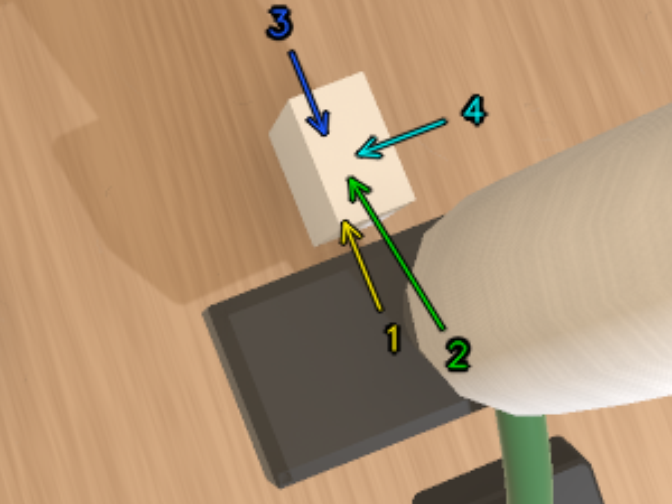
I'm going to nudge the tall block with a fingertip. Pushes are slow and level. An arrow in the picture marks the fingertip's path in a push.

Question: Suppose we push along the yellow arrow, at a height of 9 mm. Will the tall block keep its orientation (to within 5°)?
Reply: Yes.
